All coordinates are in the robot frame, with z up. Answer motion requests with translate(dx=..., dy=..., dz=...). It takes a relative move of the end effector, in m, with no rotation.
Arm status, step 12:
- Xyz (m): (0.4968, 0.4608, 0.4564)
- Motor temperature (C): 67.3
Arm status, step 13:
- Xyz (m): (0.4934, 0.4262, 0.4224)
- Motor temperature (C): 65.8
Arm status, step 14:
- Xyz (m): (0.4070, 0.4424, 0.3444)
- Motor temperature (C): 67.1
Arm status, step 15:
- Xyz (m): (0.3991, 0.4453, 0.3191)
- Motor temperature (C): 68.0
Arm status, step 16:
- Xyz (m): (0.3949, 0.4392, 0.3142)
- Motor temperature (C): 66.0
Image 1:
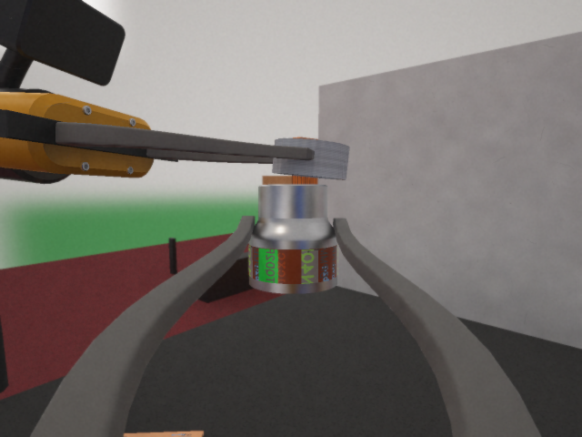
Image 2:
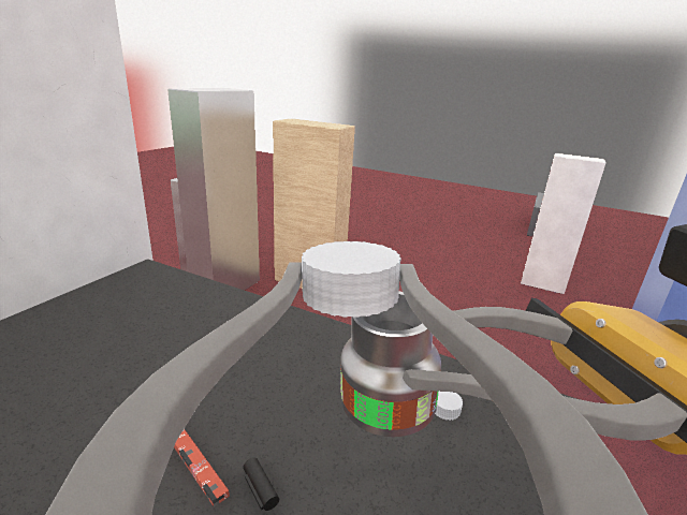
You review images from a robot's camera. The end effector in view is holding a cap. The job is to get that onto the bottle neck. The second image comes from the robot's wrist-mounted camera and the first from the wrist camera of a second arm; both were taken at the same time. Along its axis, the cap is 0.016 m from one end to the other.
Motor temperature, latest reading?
66.0 C

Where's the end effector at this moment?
(0.3949, 0.4392, 0.3142)

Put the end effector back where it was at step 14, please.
translate(dx=0.0121, dy=0.0032, dz=0.0302)

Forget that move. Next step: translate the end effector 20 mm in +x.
translate(dx=0.0200, dy=0.0000, dz=0.0000)
